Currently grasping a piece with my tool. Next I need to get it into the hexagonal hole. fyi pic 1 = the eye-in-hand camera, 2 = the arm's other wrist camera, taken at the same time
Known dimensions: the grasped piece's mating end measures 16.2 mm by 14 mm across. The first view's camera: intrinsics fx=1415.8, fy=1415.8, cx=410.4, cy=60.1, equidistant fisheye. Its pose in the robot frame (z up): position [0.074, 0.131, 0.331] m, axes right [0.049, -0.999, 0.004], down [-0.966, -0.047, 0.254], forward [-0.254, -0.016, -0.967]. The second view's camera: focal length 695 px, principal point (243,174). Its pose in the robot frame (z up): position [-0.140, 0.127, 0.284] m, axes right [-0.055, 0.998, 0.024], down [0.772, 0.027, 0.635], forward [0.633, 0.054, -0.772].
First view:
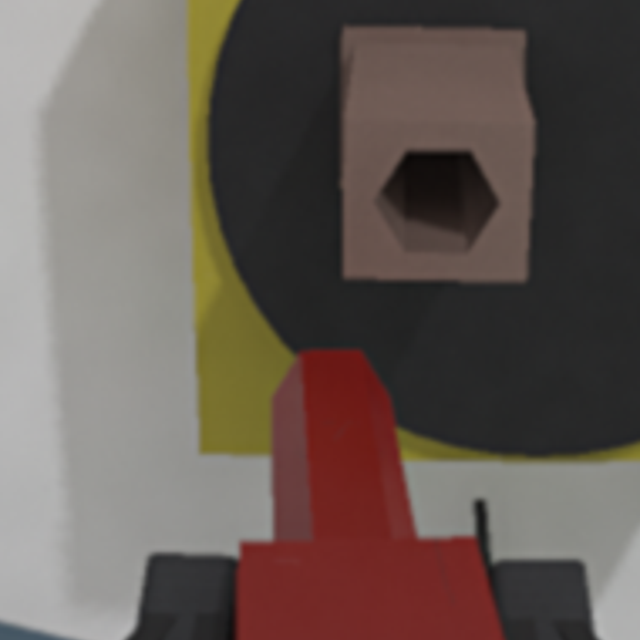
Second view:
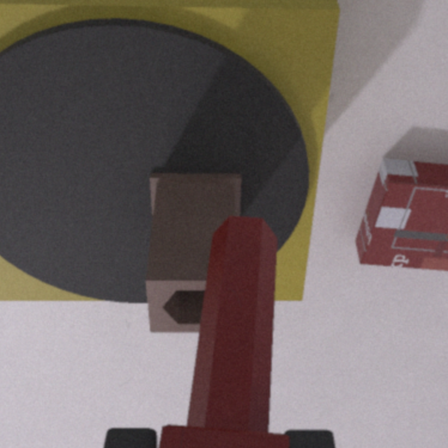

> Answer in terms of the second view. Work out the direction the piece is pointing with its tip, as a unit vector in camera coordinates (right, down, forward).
[0.07, -0.68, 0.73]
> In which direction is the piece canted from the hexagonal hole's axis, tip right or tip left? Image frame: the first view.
left
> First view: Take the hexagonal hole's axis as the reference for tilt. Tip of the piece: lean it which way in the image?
Right
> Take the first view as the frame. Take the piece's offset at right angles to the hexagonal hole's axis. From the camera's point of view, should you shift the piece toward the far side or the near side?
The near side
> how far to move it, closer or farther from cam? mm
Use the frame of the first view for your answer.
closer, 28.7 mm
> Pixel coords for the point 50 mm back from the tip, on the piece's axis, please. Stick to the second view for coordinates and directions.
(227,425)
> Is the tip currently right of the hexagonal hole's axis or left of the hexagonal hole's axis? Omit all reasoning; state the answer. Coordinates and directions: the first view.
left
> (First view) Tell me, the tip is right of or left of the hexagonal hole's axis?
left
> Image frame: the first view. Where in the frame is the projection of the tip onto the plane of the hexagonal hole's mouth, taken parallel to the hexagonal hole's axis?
(330,394)
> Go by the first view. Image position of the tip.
(330,398)
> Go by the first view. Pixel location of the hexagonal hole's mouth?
(437,202)
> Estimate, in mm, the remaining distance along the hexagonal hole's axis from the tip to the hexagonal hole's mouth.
1.0 mm
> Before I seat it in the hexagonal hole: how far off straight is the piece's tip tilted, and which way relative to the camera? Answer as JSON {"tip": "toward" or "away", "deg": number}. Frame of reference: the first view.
{"tip": "away", "deg": 4}
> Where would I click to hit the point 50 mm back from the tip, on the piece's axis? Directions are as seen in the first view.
(352,597)
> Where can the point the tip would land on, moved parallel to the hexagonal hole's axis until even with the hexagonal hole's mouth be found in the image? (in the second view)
(244,233)
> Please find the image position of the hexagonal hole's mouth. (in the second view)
(191,307)
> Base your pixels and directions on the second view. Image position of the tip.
(245,236)
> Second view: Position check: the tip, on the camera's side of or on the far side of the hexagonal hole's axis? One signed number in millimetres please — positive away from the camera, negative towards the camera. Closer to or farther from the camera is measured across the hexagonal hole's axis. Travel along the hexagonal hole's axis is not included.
-28.5
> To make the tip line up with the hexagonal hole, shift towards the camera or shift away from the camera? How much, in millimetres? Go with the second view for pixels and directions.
away, 28.5 mm
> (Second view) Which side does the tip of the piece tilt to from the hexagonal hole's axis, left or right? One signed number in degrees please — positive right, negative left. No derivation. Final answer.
5
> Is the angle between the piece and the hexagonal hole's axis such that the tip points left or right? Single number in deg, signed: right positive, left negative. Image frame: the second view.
5
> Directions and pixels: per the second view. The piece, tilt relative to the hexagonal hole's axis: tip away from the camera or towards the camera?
towards
